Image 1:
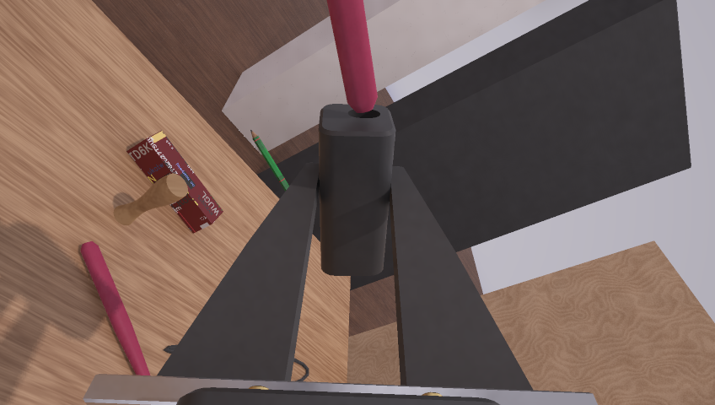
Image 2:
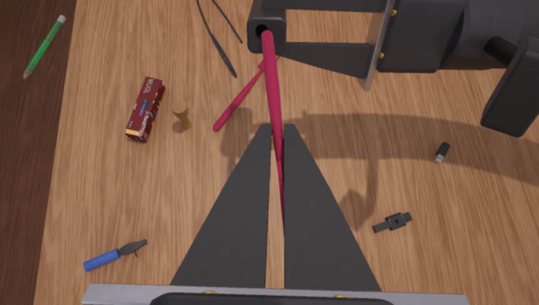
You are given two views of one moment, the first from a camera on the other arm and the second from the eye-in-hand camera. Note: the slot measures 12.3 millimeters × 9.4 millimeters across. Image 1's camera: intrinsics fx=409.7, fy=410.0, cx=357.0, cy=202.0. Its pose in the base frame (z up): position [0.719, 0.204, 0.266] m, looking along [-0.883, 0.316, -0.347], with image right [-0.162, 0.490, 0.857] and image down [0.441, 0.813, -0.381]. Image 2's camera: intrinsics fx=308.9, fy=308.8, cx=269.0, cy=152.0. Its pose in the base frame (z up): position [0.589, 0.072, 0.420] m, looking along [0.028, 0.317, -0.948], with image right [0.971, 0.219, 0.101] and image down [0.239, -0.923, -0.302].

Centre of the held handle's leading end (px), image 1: x=364, y=109
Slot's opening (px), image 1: x=364, y=113
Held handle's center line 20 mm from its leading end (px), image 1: x=354, y=54
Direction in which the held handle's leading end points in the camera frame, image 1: [0.17, 0.77, 0.61]
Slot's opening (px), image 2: x=261, y=32
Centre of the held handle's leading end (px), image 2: x=267, y=34
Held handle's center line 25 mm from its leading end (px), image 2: x=269, y=54
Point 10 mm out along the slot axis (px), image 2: x=261, y=37
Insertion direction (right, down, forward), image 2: [0.03, -0.63, 0.77]
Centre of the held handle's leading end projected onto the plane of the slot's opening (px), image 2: x=267, y=33
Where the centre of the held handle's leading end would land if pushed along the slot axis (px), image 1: x=363, y=117
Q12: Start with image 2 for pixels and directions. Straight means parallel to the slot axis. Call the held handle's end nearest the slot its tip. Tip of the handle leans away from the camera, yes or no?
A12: No
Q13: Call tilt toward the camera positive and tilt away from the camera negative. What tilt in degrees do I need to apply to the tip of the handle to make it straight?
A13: -11.1°
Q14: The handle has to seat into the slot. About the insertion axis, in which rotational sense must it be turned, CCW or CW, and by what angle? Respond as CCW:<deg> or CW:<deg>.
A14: CW:10.5
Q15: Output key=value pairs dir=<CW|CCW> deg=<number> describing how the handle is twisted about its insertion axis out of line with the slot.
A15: dir=CCW deg=10.5
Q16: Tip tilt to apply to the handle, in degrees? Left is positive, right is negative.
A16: -7.0°
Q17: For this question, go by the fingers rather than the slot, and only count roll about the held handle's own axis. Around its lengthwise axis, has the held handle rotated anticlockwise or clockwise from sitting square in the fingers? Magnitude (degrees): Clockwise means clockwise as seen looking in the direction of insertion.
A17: 10.0° anticlockwise
